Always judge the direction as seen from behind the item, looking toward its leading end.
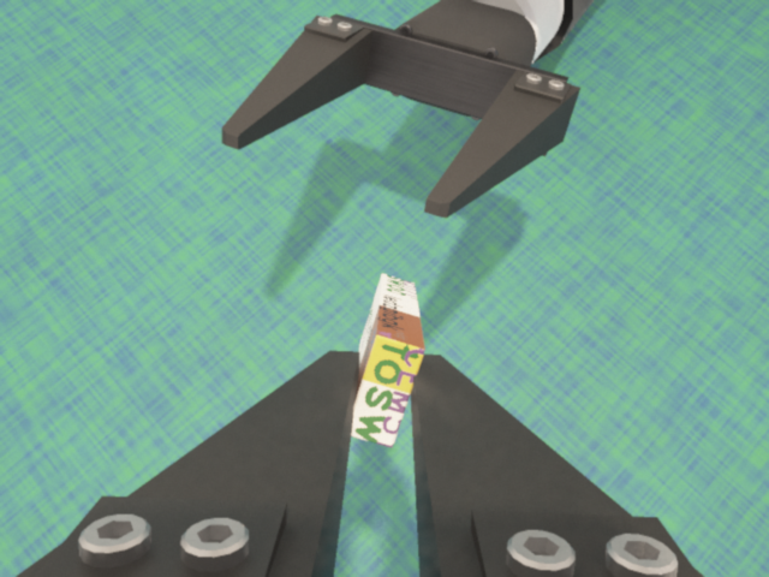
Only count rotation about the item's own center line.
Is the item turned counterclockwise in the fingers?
No
